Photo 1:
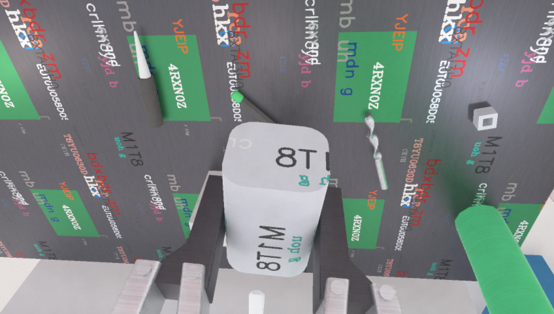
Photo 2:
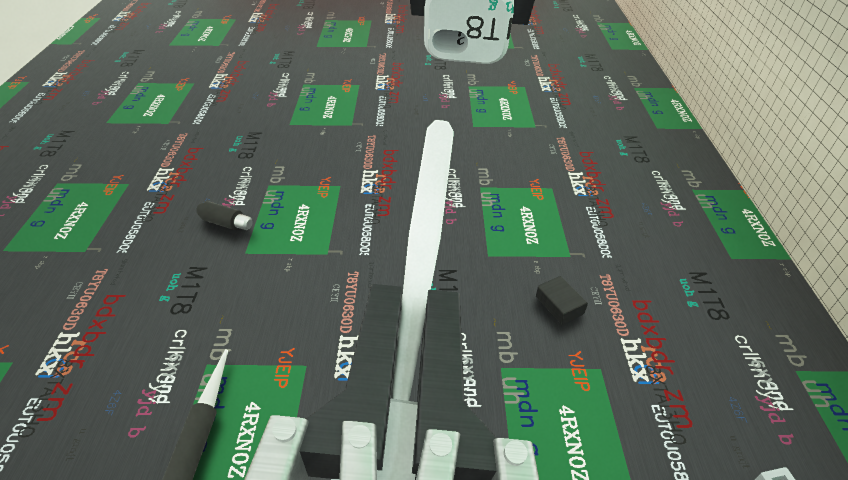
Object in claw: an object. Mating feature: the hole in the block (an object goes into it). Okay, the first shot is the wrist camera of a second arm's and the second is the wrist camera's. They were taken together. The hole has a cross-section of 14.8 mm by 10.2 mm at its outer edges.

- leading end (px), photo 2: (441, 123)
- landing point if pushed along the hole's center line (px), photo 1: (260, 237)
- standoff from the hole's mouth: 0.0558 m
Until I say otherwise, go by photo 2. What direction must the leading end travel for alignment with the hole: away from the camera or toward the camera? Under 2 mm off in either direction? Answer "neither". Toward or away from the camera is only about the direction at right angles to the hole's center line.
away
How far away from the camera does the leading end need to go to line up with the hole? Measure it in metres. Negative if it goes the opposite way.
0.0030
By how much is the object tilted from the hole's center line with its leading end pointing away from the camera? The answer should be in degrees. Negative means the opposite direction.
-1
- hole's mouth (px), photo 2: (450, 41)
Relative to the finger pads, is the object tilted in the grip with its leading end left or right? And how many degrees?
2° right
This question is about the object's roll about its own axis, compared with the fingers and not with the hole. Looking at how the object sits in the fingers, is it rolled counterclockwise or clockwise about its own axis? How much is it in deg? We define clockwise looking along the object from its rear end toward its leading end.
0°
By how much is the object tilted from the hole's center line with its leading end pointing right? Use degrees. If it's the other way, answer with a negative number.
-1
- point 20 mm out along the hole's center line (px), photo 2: (444, 69)
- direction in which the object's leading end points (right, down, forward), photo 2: [0.12, -0.79, 0.60]
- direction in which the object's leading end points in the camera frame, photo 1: [0.05, -0.69, -0.72]
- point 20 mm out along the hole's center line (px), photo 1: (254, 254)
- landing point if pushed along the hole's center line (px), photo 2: (456, 35)
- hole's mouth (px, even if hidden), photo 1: (256, 231)
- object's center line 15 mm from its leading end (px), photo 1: (256, 303)
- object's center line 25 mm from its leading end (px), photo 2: (433, 175)
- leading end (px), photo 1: (256, 292)
